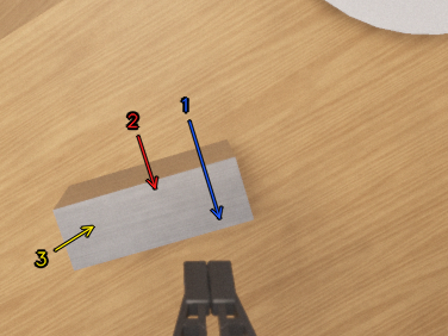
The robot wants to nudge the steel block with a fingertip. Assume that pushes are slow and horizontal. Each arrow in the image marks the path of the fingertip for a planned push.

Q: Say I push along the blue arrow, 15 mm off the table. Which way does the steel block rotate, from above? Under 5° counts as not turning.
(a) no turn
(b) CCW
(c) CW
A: c
